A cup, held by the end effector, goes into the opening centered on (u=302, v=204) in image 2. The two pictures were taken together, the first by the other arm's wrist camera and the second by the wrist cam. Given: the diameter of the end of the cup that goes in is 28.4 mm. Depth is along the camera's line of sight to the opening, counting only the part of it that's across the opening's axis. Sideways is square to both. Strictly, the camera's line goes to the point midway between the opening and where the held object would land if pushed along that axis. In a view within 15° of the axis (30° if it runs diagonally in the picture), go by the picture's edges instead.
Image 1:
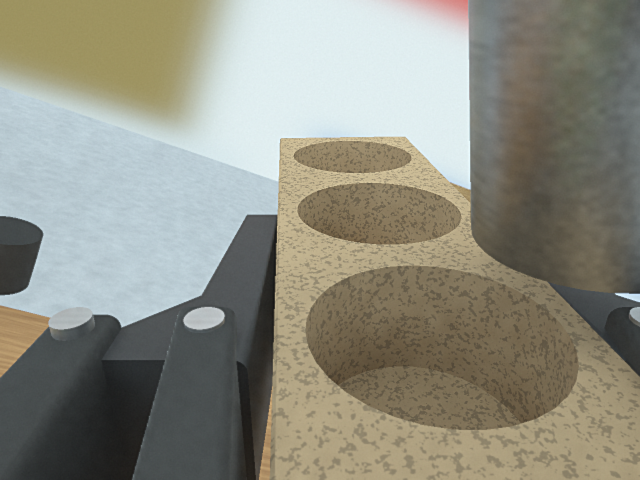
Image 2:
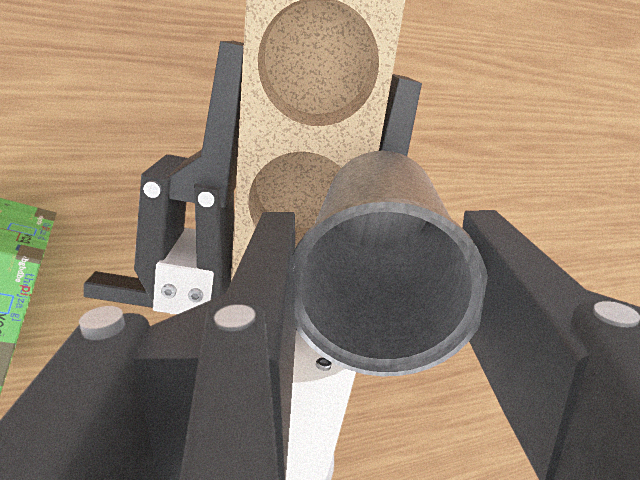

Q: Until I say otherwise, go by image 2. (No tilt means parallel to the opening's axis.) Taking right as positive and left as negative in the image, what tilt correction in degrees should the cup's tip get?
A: -6°
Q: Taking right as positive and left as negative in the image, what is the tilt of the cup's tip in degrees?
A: 6°
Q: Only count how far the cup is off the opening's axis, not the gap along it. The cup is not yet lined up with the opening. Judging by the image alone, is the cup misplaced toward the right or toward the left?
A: Toward the right
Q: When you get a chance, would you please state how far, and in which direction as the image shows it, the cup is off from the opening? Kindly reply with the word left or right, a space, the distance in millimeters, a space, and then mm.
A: right 21.6 mm
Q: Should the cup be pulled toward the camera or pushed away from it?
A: pushed
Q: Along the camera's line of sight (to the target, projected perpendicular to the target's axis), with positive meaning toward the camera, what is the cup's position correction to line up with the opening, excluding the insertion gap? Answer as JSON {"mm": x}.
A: {"mm": -0.7}
